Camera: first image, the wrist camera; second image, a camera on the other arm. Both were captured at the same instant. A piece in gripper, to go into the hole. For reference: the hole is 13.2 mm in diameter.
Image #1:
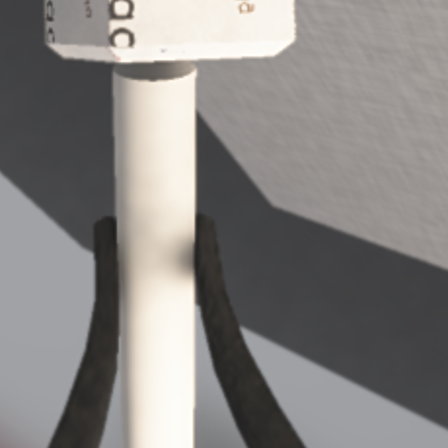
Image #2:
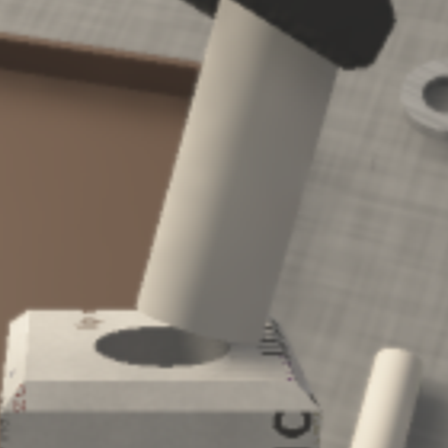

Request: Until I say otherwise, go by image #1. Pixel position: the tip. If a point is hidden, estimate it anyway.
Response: (154, 67)

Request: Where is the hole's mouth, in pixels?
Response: (154, 56)

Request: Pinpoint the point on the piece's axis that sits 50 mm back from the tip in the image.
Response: (156, 345)

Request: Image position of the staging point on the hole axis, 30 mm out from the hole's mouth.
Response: (159, 255)

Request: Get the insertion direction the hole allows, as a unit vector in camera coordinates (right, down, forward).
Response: [-0.03, -1.00, -0.06]

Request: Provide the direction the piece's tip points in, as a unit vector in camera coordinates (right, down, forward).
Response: [-0.03, -0.94, -0.33]

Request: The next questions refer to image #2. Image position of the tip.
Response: (198, 323)

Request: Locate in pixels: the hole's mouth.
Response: (161, 345)

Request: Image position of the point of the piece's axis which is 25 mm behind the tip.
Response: (268, 75)

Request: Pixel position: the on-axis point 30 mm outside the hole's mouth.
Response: (166, 36)

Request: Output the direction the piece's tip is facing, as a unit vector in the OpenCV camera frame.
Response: [-0.26, 0.96, 0.13]

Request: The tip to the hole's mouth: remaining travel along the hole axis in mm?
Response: 2 mm

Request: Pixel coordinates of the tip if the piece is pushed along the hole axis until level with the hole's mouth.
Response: (198, 341)

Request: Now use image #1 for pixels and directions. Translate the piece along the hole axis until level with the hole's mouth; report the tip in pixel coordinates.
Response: (153, 55)

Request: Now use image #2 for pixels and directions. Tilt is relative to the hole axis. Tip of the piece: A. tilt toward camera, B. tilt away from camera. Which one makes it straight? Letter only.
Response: B

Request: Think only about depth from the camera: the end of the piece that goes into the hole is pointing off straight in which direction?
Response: Toward the camera

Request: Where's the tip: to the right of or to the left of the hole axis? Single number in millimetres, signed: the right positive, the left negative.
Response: 4

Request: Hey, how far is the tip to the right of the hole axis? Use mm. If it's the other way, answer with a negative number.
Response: 4

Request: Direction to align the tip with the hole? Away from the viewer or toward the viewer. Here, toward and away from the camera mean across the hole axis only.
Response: toward

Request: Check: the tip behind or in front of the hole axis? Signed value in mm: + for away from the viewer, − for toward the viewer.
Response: 2

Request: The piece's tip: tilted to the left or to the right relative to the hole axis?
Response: left

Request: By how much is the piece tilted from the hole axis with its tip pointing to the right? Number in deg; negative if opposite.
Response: -14
